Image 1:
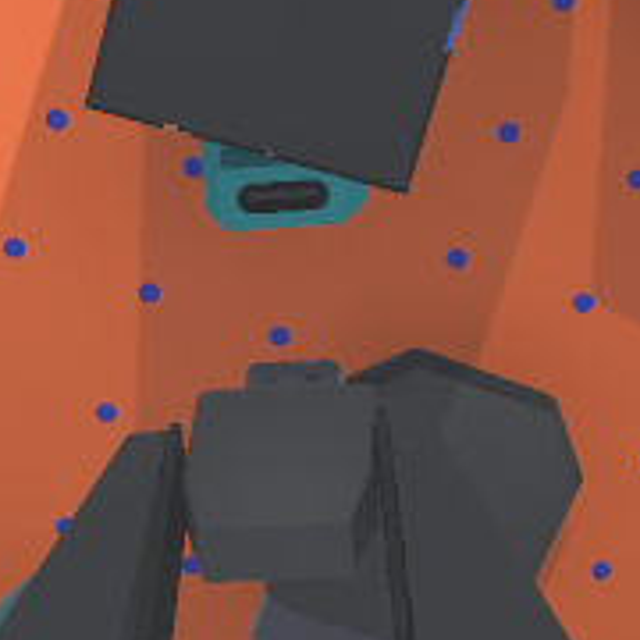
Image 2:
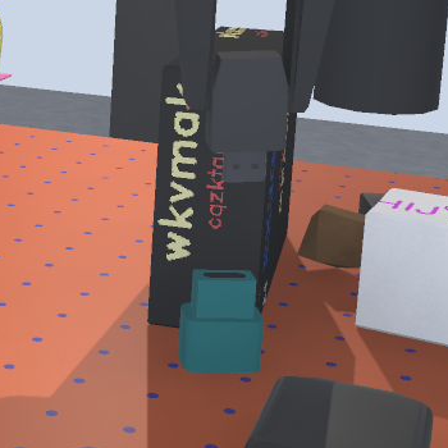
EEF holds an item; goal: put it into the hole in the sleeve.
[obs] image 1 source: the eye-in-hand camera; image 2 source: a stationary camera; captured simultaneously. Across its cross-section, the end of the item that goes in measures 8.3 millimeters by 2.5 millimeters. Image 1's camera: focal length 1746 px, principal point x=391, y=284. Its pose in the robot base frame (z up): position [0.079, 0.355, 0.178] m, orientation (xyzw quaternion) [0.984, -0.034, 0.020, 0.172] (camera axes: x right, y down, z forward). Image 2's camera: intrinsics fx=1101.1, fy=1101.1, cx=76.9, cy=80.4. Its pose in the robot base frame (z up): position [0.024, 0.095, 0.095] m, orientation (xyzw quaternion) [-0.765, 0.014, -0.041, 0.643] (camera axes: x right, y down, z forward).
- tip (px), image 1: x=294, y=372
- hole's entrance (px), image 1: x=283, y=196
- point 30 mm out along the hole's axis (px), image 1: x=280, y=306
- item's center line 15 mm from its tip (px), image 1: x=283, y=472
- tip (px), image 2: x=243, y=179
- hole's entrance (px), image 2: x=224, y=275
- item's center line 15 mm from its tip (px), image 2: x=246, y=106
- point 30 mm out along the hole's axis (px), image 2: x=234, y=131
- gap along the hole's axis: 22.4 mm
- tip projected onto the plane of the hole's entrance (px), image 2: x=235, y=290
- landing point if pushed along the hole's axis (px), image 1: x=294, y=283
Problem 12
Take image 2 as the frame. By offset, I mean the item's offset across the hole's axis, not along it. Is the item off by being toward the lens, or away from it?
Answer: Toward the lens, 8.5 mm.
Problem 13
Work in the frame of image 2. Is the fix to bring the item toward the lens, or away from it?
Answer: Away from the lens, 8.5 mm.
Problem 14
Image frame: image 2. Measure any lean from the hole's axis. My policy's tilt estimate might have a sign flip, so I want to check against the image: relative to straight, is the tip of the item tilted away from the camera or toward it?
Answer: The tip is tilted away from the camera.
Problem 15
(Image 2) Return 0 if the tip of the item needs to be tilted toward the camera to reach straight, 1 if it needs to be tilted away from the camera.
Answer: 0
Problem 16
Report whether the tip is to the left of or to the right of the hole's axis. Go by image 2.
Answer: right
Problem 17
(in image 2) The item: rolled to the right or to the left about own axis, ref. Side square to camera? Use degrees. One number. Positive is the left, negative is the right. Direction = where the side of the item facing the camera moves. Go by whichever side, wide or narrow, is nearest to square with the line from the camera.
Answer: -13
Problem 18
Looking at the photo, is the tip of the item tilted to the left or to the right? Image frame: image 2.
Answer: To the right.
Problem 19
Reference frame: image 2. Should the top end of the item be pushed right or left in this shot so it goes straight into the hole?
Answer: Right.
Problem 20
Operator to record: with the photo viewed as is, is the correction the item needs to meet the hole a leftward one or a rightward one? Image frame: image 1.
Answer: Leftward
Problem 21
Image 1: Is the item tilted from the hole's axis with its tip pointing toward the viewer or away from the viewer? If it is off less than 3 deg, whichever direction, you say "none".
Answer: toward
